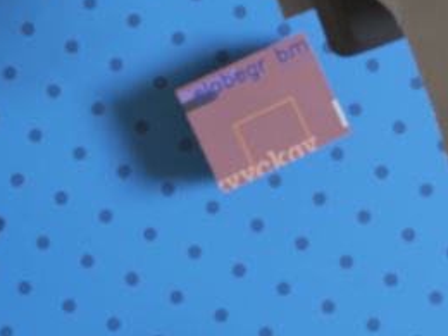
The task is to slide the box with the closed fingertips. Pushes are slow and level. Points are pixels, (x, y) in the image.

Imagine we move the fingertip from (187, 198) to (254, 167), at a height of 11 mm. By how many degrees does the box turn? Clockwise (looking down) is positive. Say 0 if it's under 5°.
-22
